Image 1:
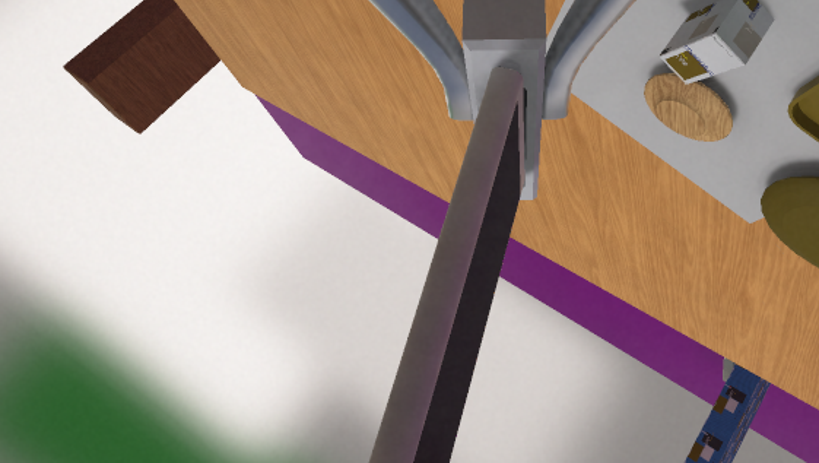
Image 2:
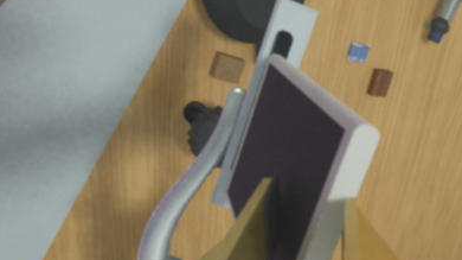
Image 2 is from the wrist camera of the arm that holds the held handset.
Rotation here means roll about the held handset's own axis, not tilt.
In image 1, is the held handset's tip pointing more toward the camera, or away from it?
Away

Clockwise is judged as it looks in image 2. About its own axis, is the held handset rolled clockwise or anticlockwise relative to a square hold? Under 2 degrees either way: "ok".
Clockwise

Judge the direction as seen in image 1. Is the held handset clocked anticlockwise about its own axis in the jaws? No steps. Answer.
No

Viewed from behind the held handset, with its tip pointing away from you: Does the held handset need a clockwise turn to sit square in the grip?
No

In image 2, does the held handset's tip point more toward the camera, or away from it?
Away

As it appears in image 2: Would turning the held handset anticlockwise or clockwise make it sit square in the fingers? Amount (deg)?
Anticlockwise, 22 degrees
